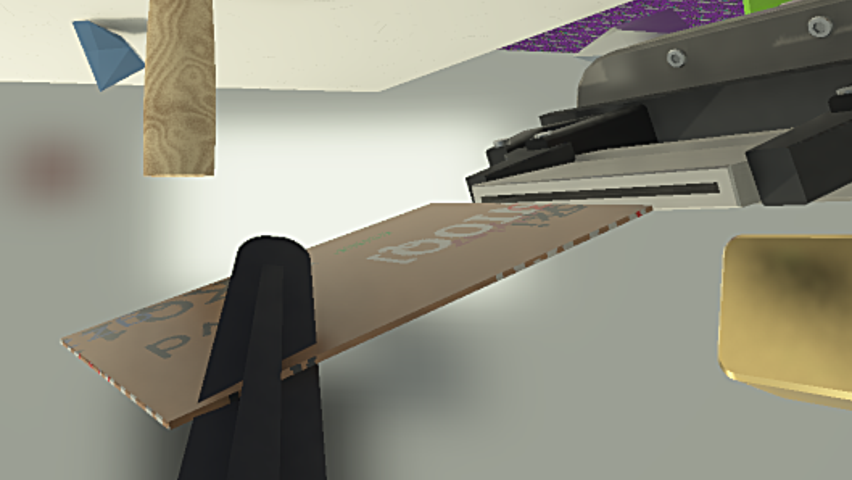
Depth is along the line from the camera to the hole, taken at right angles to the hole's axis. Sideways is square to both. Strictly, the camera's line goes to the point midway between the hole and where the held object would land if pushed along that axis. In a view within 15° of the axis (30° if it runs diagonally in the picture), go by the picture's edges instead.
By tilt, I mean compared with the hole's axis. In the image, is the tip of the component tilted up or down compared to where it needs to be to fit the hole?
up
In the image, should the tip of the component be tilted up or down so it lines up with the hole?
down
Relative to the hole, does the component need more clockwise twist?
No.
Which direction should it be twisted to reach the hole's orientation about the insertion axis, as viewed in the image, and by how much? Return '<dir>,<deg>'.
counterclockwise,2
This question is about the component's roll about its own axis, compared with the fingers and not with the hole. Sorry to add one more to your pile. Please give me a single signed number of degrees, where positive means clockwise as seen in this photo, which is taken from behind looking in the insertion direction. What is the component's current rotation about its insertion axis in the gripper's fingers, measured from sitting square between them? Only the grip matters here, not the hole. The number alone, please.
-30
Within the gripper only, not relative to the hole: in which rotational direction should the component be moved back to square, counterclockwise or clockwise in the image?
Clockwise
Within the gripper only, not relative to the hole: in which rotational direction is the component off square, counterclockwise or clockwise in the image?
Counterclockwise
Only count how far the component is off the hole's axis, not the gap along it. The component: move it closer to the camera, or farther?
Closer
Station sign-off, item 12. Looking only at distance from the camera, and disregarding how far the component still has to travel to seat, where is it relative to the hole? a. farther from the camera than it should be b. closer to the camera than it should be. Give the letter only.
a
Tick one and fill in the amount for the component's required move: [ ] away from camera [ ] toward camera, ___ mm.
Toward camera, 3.5 mm
